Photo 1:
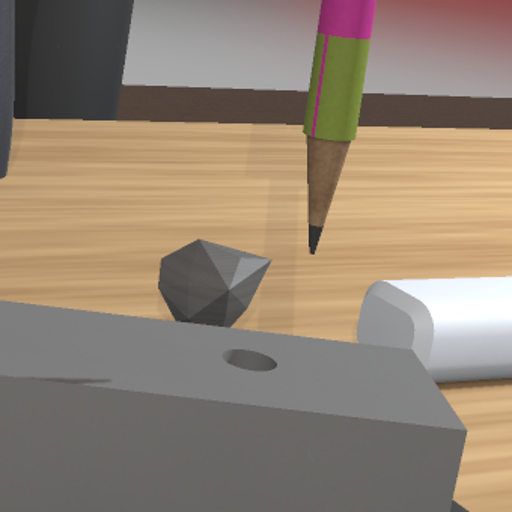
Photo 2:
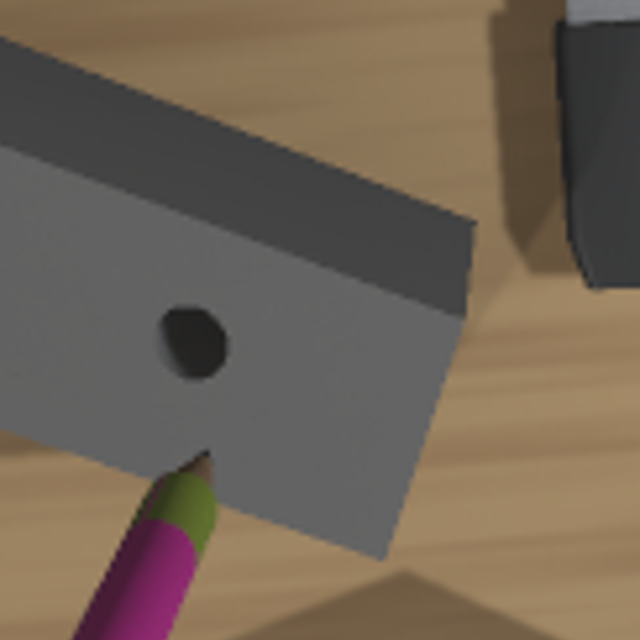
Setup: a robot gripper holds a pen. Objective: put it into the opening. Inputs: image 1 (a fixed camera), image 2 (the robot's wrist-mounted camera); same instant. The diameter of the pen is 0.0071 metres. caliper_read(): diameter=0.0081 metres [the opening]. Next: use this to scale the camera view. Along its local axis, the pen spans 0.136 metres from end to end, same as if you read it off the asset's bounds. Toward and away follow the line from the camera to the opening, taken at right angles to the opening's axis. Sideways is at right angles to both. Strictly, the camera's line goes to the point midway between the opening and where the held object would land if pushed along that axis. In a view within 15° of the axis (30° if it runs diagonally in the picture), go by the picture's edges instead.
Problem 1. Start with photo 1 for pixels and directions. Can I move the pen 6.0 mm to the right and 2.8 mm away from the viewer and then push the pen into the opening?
No. That move goes the wrong way. Shift the pen 6.0 mm to the left and 2.8 mm away from the viewer. Then push it straight in.
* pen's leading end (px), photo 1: [311, 253]
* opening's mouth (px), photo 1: [249, 360]
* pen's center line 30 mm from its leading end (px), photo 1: [343, 40]
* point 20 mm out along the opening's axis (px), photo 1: [272, 228]
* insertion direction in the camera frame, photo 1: [-0.13, 0.96, 0.24]
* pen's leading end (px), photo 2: [207, 452]
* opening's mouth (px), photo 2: [191, 343]
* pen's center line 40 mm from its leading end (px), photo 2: [141, 593]
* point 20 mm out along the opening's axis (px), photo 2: [165, 404]
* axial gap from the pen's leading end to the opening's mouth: 18.3 mm
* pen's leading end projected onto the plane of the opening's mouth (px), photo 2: [228, 394]
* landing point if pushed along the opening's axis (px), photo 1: [289, 375]
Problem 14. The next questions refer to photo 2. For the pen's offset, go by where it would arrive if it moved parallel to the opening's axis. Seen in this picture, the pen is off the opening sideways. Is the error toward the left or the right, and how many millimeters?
Toward the right, 5.6 mm
